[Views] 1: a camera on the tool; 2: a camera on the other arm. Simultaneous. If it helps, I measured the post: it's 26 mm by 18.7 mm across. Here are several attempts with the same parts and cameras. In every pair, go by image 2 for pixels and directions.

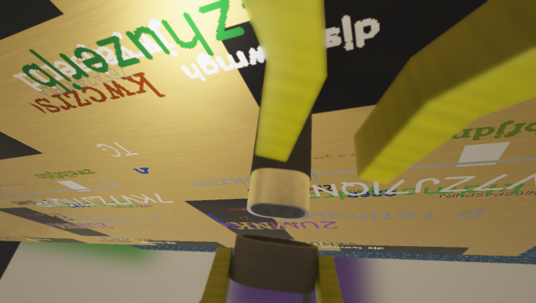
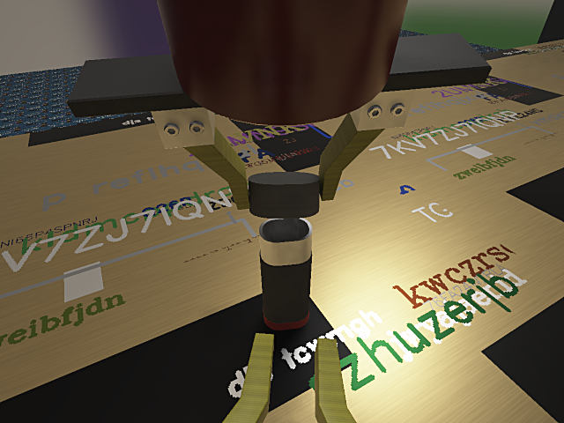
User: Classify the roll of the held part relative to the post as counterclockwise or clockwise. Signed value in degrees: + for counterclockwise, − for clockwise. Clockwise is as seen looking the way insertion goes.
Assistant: -8
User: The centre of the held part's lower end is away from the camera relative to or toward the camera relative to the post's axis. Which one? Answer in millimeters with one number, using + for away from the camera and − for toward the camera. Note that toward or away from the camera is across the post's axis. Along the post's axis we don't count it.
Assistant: -0.1
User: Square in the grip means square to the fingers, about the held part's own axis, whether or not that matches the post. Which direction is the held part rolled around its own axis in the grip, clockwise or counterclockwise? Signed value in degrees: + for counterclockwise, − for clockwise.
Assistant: -7

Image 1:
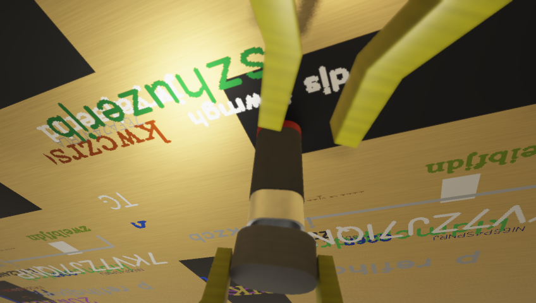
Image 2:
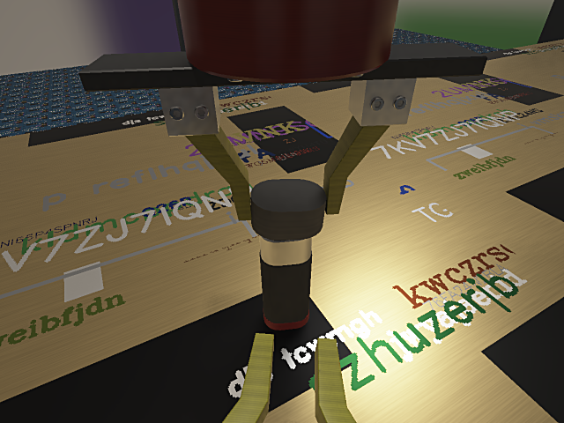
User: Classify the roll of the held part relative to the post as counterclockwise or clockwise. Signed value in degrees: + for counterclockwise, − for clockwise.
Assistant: -1
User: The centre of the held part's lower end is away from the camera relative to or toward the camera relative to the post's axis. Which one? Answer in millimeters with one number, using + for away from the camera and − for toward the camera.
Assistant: -6.6
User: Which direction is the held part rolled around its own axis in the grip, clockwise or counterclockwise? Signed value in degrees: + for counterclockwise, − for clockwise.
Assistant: 0

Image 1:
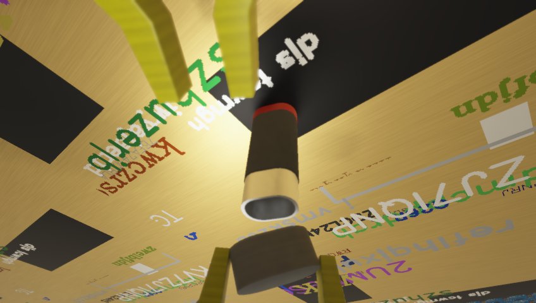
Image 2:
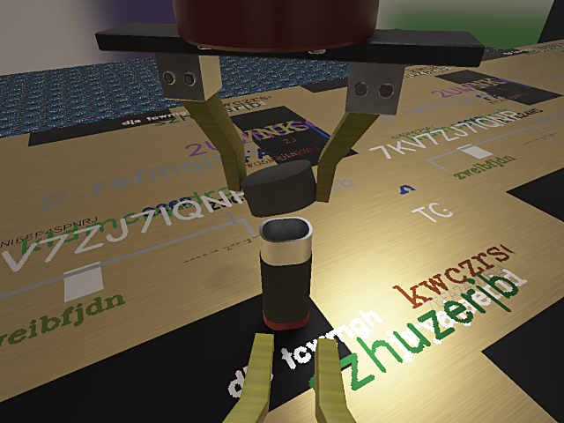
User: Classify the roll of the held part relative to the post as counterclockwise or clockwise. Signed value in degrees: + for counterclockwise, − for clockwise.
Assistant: -20
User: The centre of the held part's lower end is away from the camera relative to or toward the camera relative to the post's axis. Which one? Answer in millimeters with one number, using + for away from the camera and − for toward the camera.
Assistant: -0.6
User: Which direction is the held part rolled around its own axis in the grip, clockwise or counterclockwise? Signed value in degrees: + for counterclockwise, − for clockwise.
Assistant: -2

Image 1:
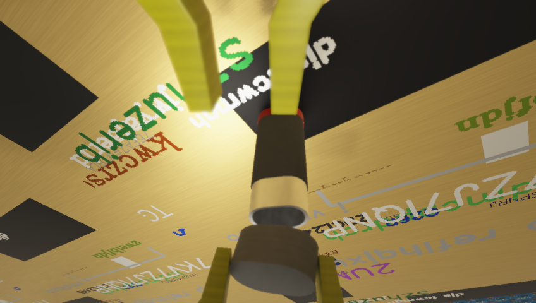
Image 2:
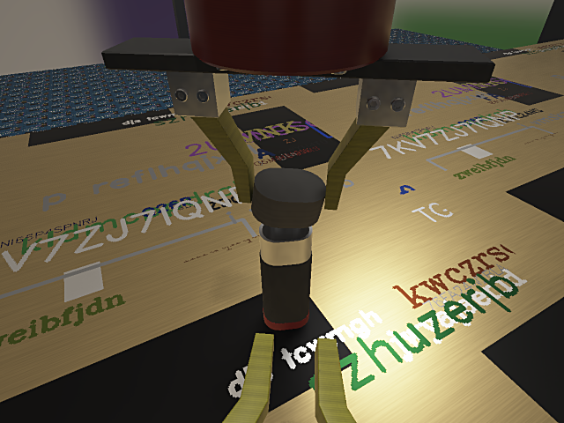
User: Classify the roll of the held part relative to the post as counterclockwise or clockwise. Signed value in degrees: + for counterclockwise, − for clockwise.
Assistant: 1
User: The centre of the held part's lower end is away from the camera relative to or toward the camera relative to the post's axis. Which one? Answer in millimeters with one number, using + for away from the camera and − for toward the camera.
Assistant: 0.9
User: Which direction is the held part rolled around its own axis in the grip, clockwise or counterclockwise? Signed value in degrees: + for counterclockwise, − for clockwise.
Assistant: 16

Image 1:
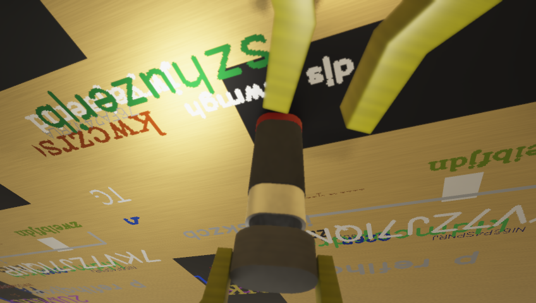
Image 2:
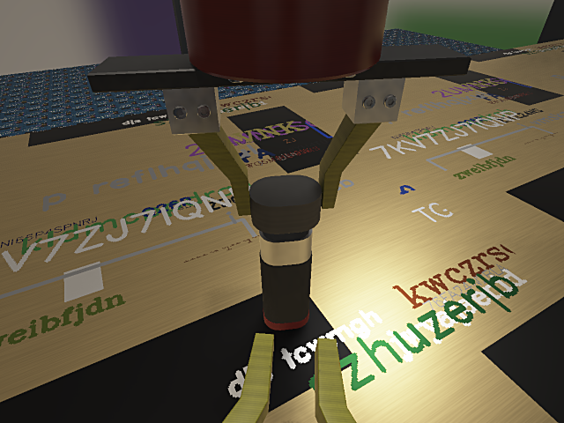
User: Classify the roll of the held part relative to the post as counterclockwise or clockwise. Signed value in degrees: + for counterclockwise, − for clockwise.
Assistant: 0
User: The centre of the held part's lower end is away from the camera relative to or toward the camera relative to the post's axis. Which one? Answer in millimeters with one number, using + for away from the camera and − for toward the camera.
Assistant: 0.0
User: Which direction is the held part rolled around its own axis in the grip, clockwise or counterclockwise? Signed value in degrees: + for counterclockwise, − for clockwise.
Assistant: 0

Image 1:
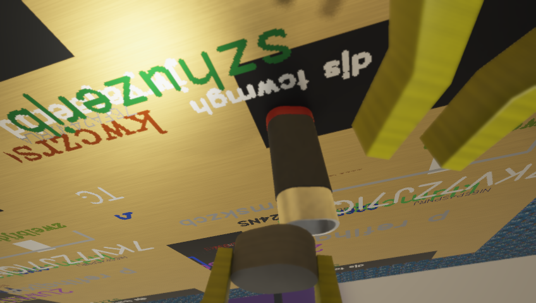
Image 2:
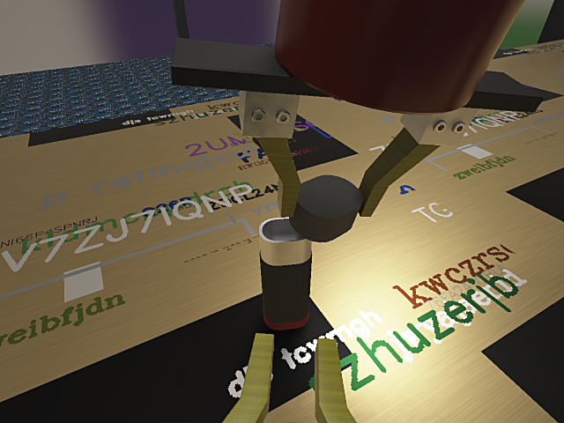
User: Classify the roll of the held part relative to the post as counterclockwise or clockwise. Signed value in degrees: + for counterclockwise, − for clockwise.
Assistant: 33
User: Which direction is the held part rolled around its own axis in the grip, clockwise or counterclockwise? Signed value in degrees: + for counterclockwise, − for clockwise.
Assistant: 30
